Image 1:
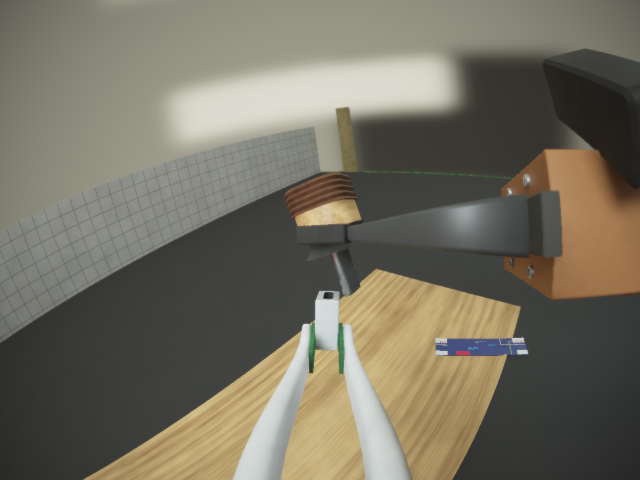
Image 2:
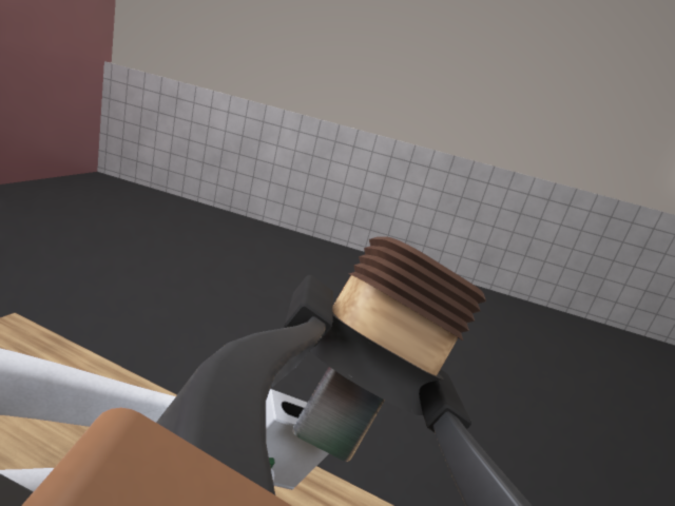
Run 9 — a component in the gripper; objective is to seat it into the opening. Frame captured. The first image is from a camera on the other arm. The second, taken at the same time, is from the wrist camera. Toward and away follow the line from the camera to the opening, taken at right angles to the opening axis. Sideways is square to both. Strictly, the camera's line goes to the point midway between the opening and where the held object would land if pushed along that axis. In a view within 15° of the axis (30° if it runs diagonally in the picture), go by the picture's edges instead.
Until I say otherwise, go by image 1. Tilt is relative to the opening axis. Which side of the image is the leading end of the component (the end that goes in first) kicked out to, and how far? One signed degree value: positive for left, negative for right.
-20°
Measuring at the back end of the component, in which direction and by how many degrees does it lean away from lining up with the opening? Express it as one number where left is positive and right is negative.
+20°
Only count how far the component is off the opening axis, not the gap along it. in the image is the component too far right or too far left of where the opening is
too far right
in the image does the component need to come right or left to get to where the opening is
left
